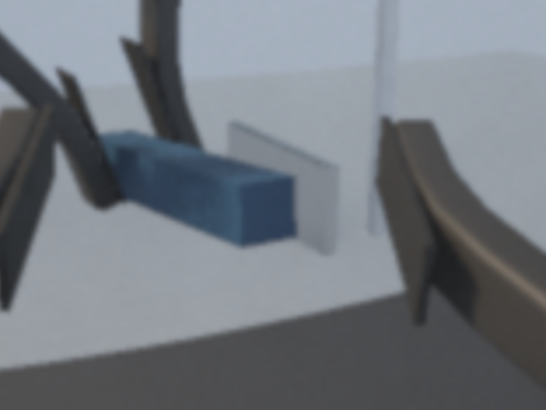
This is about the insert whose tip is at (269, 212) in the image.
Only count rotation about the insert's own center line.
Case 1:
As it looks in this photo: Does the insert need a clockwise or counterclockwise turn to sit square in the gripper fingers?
Counterclockwise

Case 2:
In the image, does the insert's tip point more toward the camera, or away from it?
Toward
